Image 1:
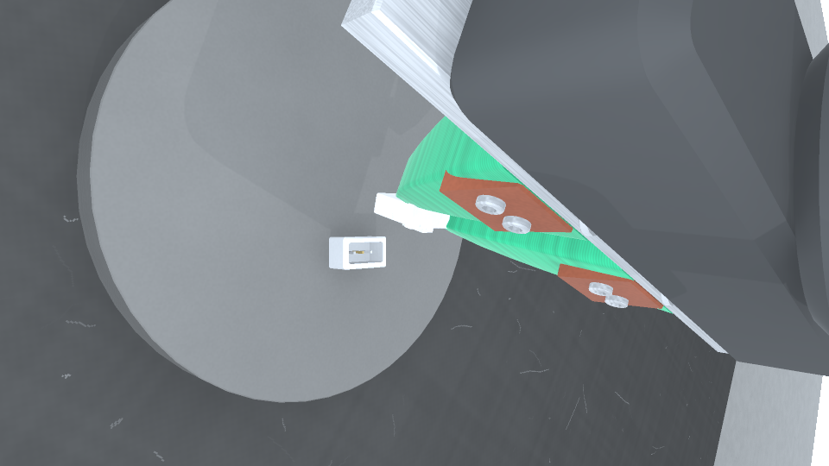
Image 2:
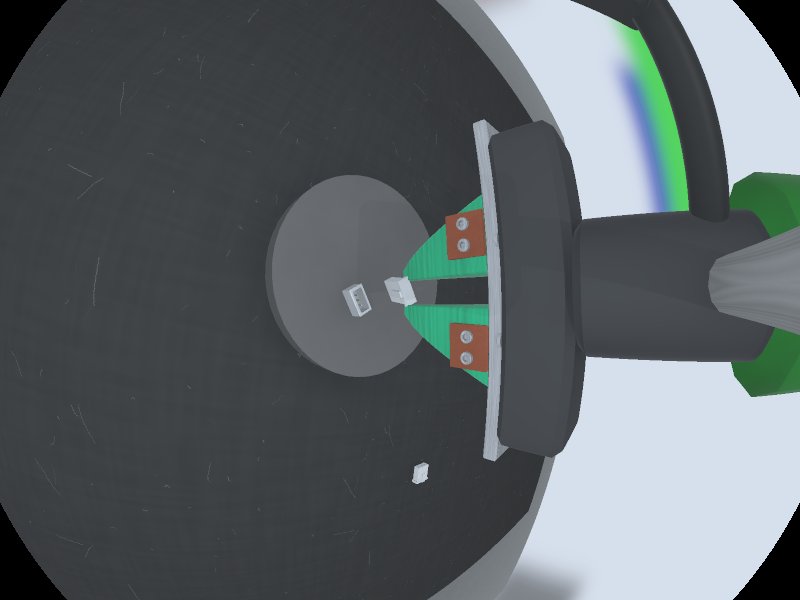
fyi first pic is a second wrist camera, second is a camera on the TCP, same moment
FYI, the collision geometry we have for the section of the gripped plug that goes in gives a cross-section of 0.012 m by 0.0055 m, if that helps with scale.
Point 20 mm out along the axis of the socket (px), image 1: [415, 255]
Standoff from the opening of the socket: 10 mm
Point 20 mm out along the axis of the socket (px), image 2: [386, 299]
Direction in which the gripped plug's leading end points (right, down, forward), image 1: [-0.67, -0.24, 0.70]
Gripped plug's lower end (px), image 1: [391, 203]
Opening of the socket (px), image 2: [361, 300]

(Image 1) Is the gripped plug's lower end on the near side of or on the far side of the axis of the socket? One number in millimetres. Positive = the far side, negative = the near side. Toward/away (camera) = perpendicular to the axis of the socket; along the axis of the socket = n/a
0
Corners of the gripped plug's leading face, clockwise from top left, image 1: [376, 192], [409, 193], [406, 213], [372, 212]
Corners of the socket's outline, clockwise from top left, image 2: [352, 291], [360, 286], [369, 308], [361, 313]

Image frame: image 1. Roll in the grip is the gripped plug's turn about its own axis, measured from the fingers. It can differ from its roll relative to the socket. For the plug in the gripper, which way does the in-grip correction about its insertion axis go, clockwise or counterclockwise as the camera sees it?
clockwise

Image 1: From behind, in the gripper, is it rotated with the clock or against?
against
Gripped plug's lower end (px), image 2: [391, 289]
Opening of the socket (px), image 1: [366, 252]
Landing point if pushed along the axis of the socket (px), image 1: [367, 204]
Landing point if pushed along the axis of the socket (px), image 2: [379, 289]

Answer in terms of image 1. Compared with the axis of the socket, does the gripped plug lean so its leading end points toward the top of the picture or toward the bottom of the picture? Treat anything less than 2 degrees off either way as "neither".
Up

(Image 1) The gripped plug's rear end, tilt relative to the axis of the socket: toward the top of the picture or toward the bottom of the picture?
Down
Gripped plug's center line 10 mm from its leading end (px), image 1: [416, 211]
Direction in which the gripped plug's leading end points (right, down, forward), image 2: [-0.51, -0.11, 0.85]
